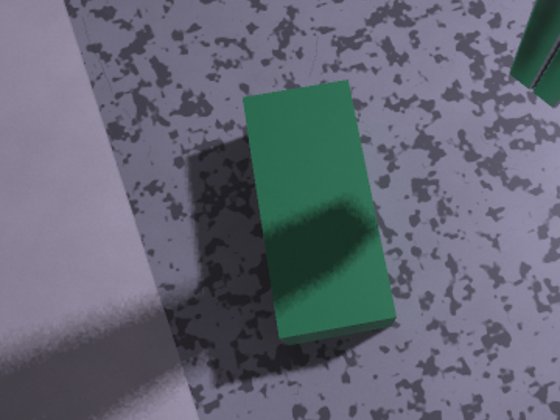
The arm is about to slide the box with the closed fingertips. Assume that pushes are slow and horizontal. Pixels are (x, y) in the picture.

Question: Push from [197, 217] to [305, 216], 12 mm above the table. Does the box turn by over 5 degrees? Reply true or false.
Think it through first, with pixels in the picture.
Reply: In the picture, it goes mostly right.
The center of mass is at [318, 214].
The push's line passes through the center of mass.
Pushing right, through the center of mass, slides it with almost no turn.
Answer: false
